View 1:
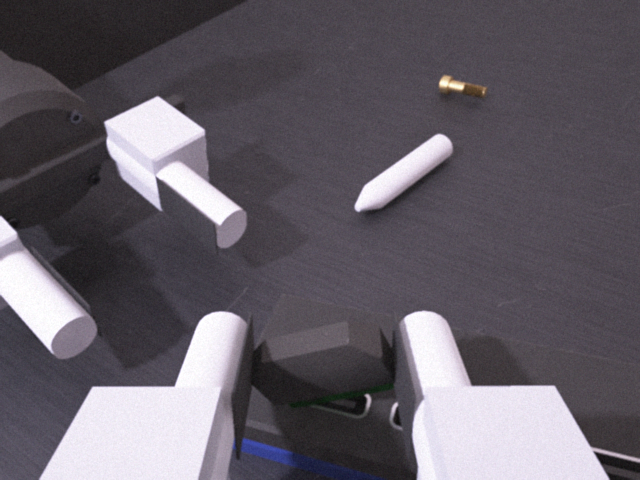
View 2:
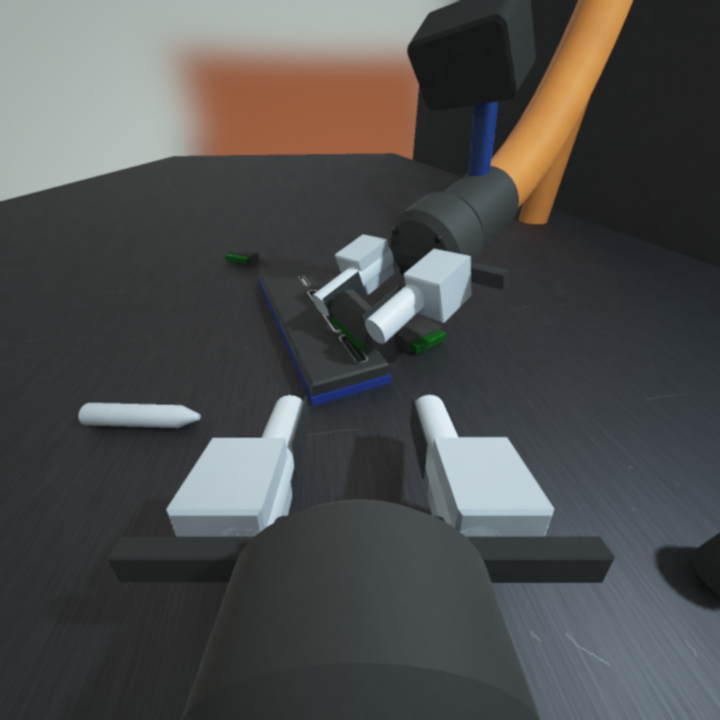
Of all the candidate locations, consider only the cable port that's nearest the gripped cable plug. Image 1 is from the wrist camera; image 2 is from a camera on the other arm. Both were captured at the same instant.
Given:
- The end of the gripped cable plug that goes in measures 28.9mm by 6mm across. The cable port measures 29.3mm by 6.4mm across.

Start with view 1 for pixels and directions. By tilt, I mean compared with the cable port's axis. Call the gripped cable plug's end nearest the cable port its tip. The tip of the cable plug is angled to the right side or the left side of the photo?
It is angled to the right side.
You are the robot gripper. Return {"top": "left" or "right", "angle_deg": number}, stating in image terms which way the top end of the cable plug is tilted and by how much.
{"top": "left", "angle_deg": 17}
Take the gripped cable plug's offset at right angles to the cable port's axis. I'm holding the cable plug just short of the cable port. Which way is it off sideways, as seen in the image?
Right.
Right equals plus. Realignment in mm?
-7.4 mm
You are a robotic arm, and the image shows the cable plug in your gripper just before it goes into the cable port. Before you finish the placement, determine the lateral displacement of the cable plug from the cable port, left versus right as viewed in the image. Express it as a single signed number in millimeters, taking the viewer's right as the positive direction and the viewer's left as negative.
+7.4 mm
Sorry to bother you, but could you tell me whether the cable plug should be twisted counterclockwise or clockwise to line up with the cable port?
Clockwise
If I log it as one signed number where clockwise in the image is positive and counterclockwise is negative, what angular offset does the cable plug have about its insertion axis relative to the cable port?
-19°
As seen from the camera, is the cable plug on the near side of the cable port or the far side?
near
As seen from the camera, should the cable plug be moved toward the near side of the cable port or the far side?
far
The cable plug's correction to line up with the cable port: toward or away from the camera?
Away
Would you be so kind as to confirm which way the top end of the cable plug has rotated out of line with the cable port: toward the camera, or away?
Toward
